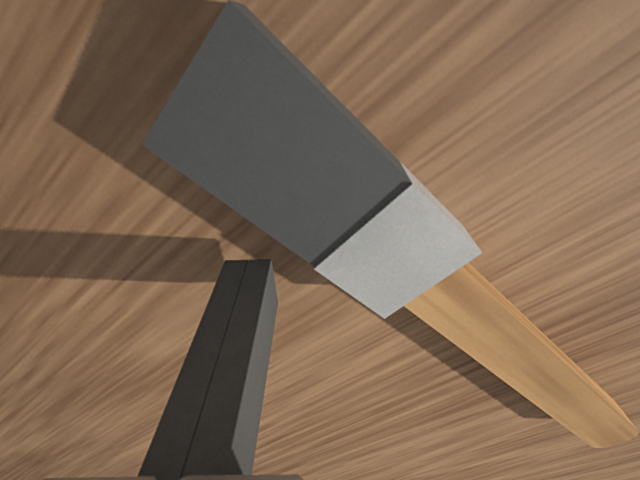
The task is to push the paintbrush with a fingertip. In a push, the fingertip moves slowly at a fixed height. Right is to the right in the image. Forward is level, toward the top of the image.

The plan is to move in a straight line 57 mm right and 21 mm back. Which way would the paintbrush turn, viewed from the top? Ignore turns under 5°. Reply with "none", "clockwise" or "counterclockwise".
none

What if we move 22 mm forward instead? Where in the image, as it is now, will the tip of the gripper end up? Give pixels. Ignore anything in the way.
(242, 210)
